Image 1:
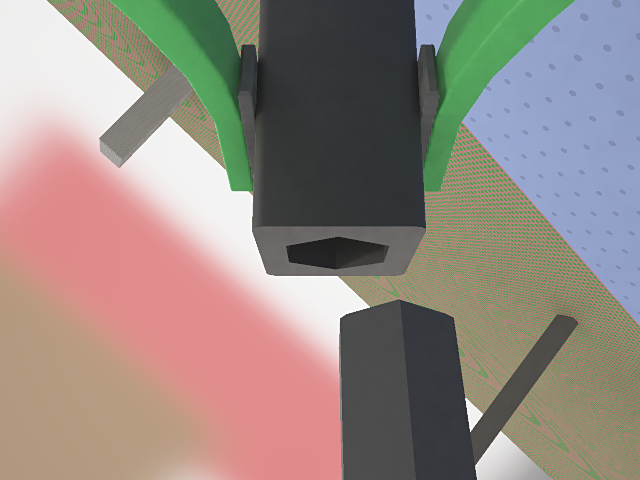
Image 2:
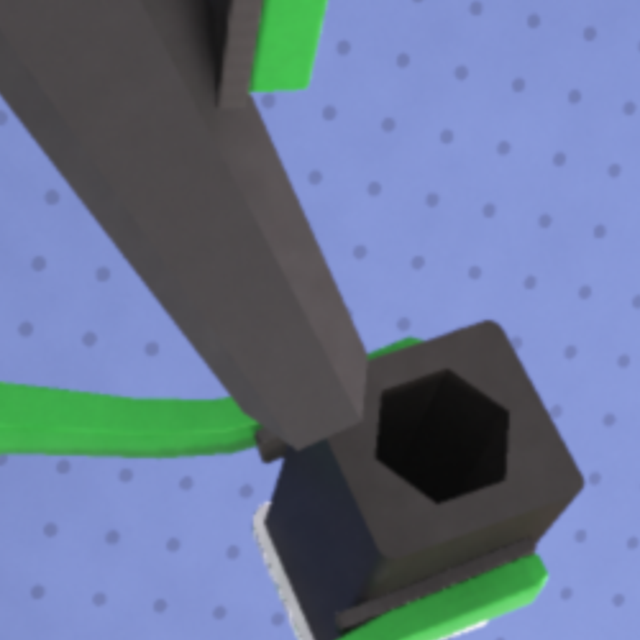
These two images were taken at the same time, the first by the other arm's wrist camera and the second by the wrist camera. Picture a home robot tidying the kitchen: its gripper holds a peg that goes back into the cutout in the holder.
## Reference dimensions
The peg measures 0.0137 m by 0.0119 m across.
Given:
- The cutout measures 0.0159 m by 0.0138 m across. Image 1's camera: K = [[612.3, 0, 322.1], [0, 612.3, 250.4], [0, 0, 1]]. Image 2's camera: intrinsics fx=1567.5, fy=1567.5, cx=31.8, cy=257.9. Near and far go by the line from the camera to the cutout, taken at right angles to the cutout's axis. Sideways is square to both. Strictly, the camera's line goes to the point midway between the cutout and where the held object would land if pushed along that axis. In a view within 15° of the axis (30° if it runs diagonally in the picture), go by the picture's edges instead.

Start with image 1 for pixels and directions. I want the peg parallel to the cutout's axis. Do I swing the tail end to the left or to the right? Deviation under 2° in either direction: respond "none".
none
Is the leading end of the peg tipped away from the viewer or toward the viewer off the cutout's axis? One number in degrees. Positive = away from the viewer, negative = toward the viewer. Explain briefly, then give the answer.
If it were straight, the peg would be seen about 80° from end-on
It's seen about 62° from end-on
Its tail end leans 80 - 62 = 18° toward the viewer, so its leading end points away from the viewer
Final answer: 18
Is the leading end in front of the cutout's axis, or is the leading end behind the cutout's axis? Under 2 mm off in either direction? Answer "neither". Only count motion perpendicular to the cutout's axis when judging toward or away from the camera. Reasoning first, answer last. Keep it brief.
Image 1: leading end at [393, 326], cutout at [337, 254]
Image 2: leading end at [306, 386], cutout at [442, 435]
Let g be the gap along the axis, d the offset away from image 1's camera, and s the offset to the right in image 1
s ≈ 6.7 mm
In image 1 it looks 8.0 mm out along the axis: 0.96 g + 0.28 d - 0.01 s = 8.0
In image 2 it looks -2.2 mm out along the axis: 0.42 g + 0.75 d + 0.52 s = -2.2
Solving: g = 12.7 mm, d = -14.7 mm
Final answer: in front
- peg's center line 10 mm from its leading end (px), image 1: [400, 416]
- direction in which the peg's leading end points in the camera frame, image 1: [0.00, -0.82, 0.57]
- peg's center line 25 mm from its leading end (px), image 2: [257, 304]
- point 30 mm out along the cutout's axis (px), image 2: [509, 313]
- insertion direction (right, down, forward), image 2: [0.03, 0.46, 0.88]
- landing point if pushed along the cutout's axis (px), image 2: [291, 432]
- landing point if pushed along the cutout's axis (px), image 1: [389, 217]
